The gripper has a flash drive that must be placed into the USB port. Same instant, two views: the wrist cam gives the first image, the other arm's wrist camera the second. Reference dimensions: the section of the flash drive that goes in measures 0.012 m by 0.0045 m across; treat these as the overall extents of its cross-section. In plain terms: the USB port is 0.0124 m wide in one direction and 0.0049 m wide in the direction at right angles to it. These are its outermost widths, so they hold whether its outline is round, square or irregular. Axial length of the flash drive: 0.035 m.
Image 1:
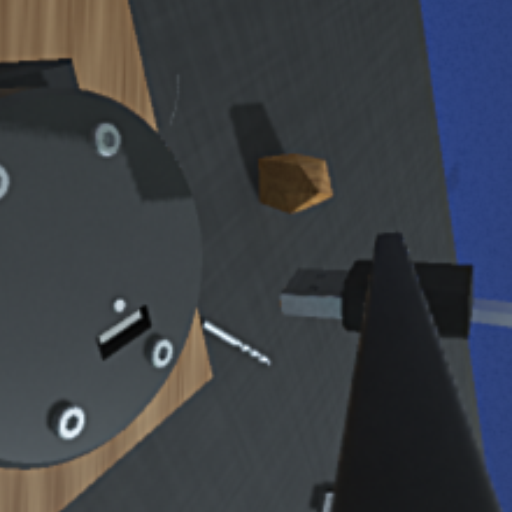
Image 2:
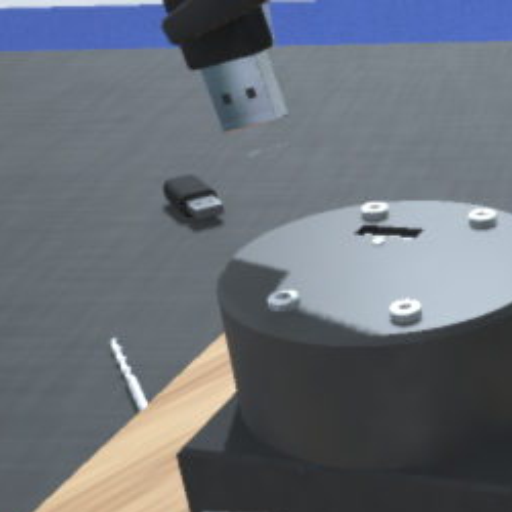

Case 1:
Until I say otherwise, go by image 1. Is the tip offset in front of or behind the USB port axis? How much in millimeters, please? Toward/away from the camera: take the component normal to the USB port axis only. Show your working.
Image 1: tip at (289, 290), USB port at (125, 331)
Image 2: tip at (256, 124), USB port at (388, 231)
Let g be the gap along the axis, d the offset away from image 1's camera, and s the offset downward in image 1
s ≈ -12.0 mm
In image 1 it looks 27.9 mm out along the axis: 0.72 g + 0.7 d + 0.05 s = 27.9
In image 2 it looks 21.6 mm out along the axis: 0.93 g + 0.31 d + 0.2 s = 21.6
Solving: g = 18.6 mm, d = 21.6 mm
=> behind, 21.6 mm

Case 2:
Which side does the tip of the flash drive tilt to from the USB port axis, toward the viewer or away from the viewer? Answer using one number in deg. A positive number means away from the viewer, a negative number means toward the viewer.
-14

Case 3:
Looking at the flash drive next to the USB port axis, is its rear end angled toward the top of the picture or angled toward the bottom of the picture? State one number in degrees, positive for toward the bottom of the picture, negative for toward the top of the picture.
-5
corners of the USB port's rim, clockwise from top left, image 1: (95, 337), (146, 303), (152, 326), (102, 361)
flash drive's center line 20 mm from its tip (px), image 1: (391, 296)
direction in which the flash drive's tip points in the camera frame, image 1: [-0.98, -0.04, 0.21]
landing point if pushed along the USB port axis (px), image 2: (272, 219)
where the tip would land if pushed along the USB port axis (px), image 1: (213, 280)

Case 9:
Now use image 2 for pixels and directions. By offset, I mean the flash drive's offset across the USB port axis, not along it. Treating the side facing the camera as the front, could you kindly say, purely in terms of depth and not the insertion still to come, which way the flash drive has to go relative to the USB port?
Toward the front

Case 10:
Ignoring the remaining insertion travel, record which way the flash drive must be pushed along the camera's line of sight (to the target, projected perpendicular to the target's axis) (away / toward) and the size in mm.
Toward, 12.9 mm
